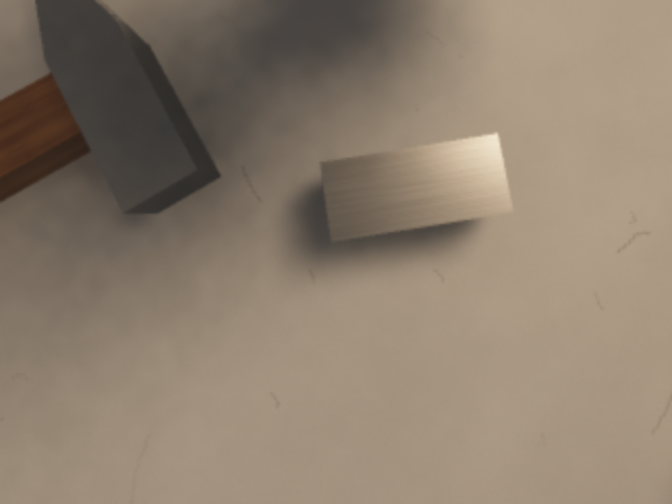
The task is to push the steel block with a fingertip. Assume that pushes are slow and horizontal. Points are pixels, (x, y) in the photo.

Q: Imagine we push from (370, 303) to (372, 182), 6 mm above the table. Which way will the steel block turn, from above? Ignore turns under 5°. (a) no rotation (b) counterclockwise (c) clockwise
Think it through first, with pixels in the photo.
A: In the photo, it goes mostly up.
The center of mass is at (411, 190).
The push's line passes left of the center of mass.
Pushing up, left of the center of mass, turns it clockwise.
Answer: c
